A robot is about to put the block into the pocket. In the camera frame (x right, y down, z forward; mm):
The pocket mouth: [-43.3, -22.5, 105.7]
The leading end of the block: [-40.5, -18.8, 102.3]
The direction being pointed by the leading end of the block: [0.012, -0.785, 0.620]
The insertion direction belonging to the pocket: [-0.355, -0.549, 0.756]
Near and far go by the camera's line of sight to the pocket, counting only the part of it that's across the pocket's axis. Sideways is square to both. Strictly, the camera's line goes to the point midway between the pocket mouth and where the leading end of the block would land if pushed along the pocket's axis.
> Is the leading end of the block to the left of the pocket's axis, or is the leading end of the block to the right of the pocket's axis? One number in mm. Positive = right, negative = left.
0.9
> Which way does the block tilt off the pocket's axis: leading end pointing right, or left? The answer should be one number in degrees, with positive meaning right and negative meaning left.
19
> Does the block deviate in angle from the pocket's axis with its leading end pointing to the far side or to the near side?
near side
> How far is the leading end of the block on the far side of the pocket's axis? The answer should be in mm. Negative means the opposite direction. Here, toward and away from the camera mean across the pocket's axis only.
0.9
